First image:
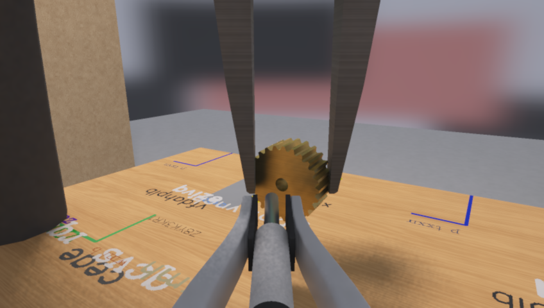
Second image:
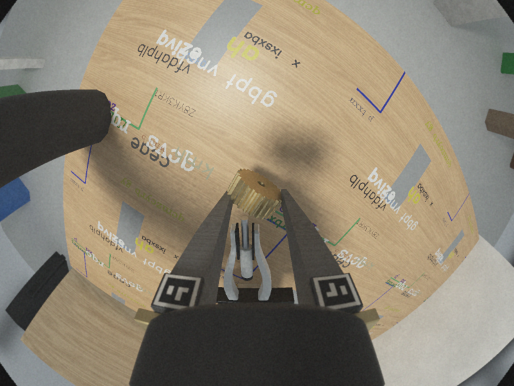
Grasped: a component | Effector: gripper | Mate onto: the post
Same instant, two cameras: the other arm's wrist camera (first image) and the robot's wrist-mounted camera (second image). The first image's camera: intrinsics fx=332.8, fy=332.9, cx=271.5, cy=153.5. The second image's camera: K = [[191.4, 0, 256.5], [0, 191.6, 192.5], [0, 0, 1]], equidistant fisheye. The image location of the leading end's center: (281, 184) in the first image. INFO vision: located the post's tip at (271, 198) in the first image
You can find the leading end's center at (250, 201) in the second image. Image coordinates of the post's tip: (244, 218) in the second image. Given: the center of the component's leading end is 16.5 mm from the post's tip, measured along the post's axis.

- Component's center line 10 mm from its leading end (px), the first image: (290, 178)
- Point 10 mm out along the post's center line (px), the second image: (244, 208)
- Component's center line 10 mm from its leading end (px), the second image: (256, 191)
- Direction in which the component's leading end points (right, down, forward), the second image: [-0.50, 0.78, 0.38]
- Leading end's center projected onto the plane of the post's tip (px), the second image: (250, 218)
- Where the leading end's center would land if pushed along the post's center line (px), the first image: (282, 198)
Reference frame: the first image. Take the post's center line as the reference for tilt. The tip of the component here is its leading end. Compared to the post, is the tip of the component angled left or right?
Left.
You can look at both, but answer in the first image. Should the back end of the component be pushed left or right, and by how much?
Left, 30°
